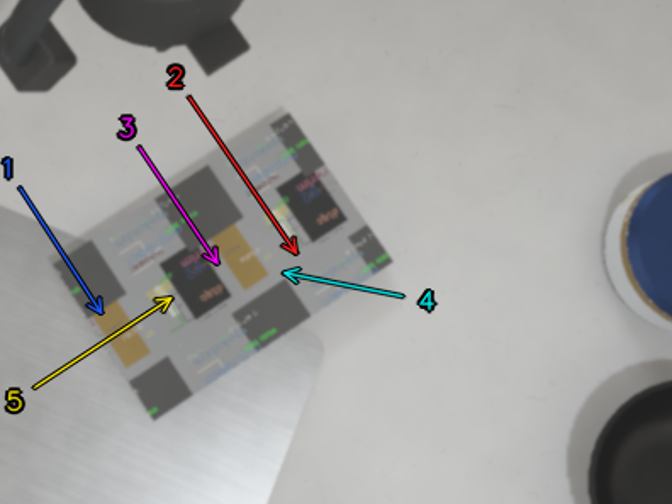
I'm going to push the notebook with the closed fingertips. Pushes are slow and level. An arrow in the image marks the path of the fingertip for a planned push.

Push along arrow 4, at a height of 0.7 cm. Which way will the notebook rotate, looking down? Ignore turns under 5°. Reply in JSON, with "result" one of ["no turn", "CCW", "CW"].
{"result": "CCW"}
